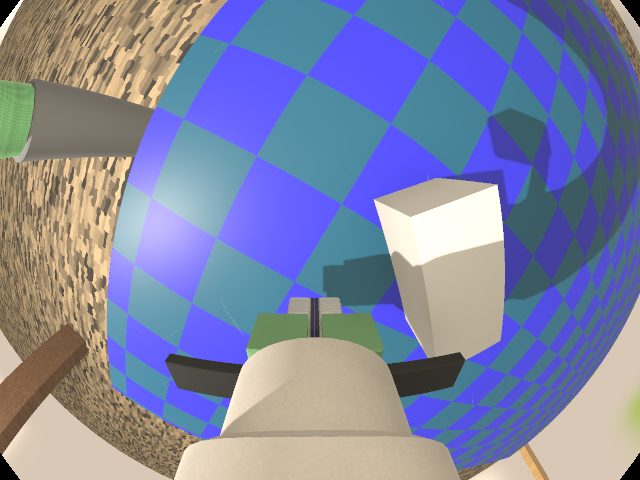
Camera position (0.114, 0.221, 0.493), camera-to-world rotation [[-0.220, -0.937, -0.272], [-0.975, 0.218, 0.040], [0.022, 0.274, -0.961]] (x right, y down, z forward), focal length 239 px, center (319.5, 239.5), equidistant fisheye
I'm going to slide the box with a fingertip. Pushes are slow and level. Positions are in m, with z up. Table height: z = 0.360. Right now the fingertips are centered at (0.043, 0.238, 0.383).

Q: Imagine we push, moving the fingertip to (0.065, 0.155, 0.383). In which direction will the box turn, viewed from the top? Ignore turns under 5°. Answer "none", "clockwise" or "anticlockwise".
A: clockwise

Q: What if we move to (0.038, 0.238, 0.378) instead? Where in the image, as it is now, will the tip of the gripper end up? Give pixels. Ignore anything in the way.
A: (316, 316)
